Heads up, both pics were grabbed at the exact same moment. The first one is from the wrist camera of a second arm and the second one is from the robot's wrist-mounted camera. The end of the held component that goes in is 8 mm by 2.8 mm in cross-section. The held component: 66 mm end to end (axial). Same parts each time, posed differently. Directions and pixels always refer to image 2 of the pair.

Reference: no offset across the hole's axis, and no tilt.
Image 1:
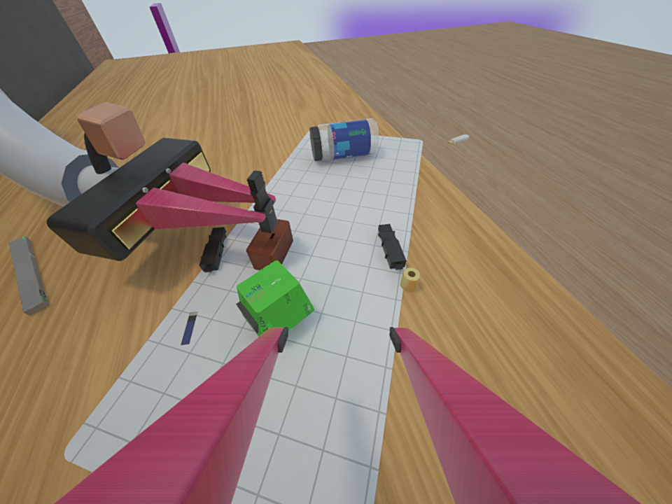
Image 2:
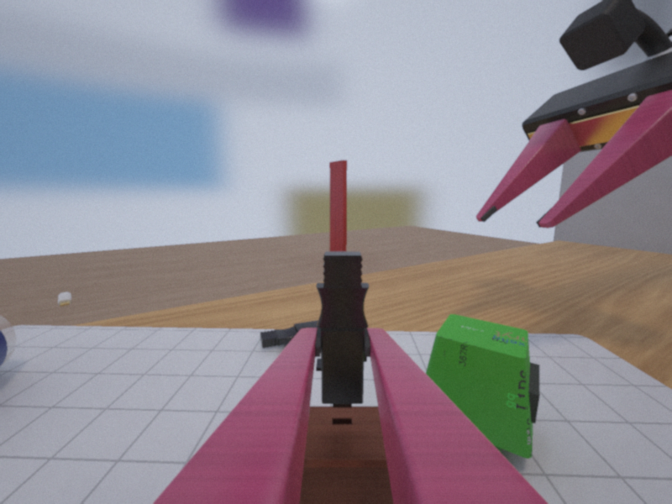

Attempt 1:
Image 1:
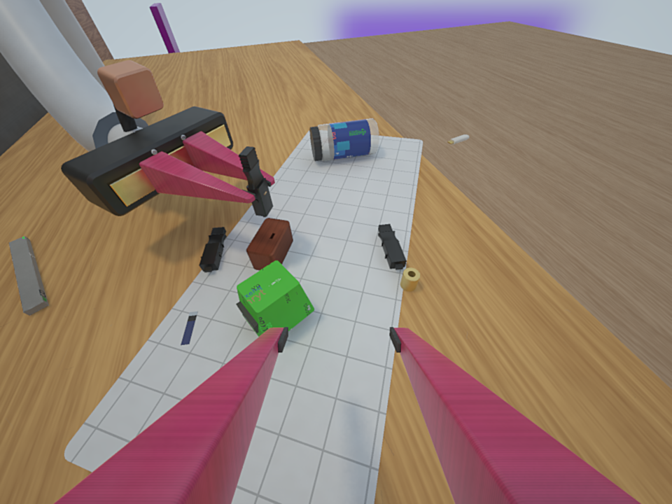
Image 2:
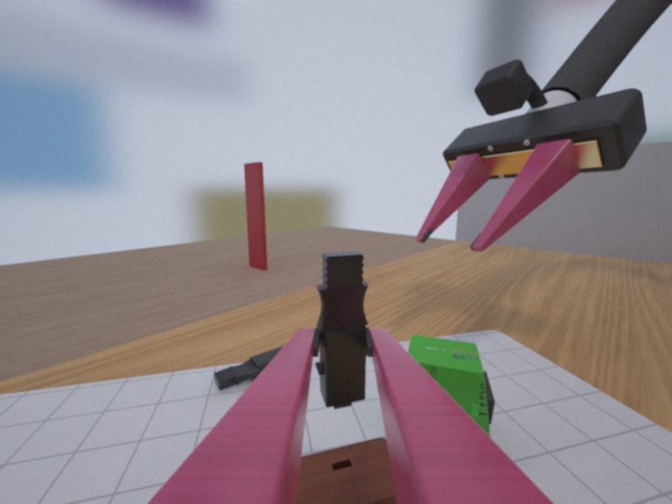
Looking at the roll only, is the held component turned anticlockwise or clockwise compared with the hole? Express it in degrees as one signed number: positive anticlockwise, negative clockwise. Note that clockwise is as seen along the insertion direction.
0

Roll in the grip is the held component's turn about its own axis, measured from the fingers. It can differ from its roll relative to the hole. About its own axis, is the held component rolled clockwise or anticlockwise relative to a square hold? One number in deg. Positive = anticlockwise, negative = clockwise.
+16

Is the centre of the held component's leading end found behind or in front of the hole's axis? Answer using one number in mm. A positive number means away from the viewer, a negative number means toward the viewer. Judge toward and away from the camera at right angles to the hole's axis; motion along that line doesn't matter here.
0

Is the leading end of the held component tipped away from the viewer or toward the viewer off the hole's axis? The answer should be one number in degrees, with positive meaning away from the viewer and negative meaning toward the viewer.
0
